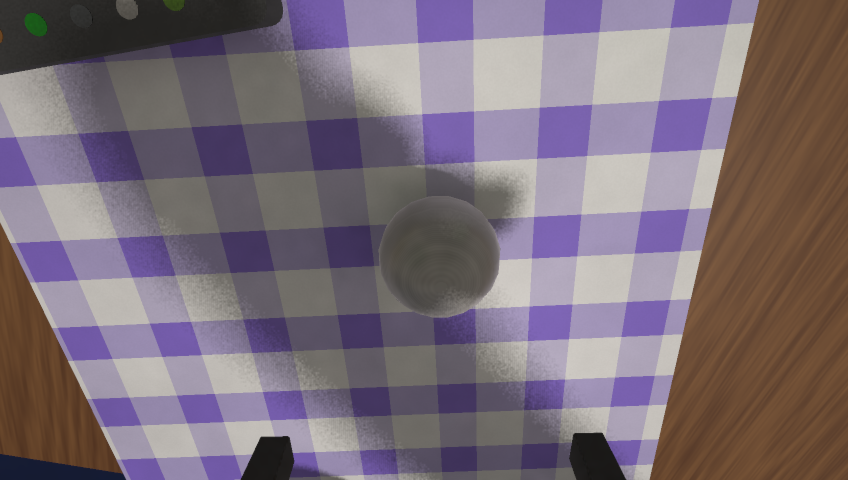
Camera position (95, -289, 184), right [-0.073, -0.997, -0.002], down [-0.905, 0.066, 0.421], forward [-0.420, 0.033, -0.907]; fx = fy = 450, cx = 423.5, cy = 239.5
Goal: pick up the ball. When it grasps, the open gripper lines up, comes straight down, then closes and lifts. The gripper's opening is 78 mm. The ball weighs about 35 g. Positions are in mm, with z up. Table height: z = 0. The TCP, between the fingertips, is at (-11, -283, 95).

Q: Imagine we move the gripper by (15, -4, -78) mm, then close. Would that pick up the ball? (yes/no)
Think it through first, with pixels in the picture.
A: Open fingertips: (343, 268) and (528, 265)
Their height above the table: 17 mm
Way in: clear.
The fingers overlap it by 31 mm from their tips.
Width at the pads: 47 mm
Once gripped, the pads press on it about 15° from head-on.
Weight: about 35 g
Center of mass: (439, 256), 9 mm horizontally from the middle of where it's gripped
The pads can hold that.
Answer: yes
